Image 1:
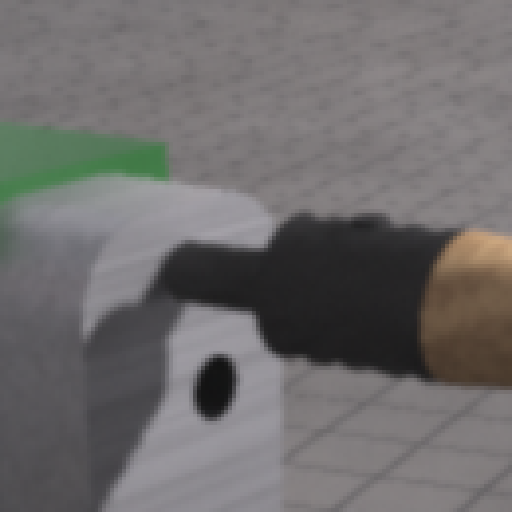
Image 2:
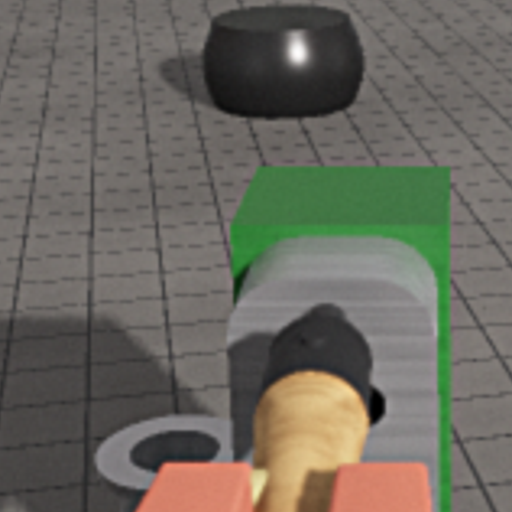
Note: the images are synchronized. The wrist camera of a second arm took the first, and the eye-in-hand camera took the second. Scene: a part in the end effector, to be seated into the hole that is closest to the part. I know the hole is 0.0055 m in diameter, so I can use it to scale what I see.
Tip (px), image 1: (184, 271)
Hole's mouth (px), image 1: (215, 387)
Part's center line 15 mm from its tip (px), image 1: (341, 293)
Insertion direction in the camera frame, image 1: [-0.71, -0.29, 0.64]
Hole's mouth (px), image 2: (362, 405)
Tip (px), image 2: (326, 322)
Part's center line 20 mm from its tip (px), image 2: (314, 399)
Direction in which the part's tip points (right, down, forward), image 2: [-0.04, -0.27, 0.96]
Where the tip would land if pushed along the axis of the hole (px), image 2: (326, 321)
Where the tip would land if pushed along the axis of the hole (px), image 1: (181, 271)
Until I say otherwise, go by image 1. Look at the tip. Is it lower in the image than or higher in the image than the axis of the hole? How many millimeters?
8.4 mm higher
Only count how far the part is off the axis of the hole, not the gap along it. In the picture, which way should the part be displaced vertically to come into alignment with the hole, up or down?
Down
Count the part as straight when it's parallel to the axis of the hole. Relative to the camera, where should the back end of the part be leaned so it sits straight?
Toward the camera
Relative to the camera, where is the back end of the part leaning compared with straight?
Away from the camera
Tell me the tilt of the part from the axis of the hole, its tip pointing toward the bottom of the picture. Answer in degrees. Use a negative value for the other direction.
1.9
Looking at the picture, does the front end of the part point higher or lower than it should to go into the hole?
lower
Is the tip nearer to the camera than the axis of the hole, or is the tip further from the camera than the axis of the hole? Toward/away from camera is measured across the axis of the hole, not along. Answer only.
Nearer
